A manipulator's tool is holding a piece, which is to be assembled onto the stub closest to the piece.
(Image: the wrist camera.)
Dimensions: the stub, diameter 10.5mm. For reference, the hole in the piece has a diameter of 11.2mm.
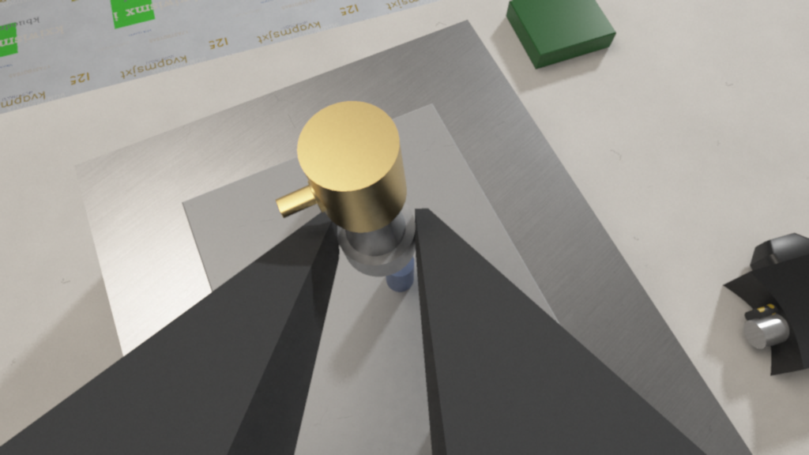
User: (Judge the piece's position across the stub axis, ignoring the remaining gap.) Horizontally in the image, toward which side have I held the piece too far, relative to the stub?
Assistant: The left.
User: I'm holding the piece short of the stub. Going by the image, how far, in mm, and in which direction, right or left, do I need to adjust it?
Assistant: 5.5 mm, right
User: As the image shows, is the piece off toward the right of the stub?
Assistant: No
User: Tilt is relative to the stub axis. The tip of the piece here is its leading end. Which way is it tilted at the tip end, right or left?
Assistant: right
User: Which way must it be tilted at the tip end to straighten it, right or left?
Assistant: left
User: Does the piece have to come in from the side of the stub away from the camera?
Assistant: No
